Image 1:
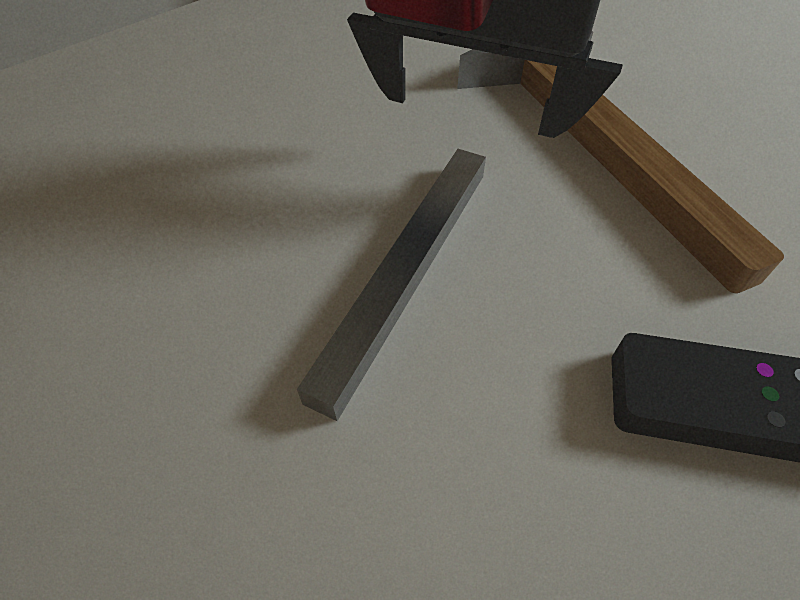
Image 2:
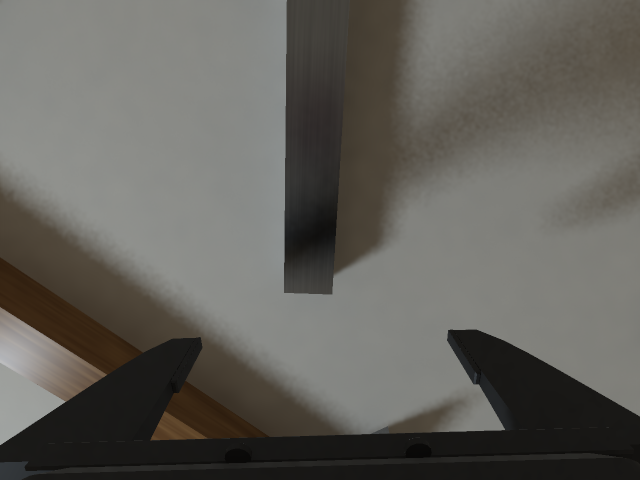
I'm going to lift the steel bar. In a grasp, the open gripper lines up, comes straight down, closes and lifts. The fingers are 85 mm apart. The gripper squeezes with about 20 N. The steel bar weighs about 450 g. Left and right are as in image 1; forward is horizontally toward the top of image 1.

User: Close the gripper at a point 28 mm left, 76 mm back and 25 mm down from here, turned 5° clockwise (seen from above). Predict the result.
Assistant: It's held firmly, and lifts cleanly.
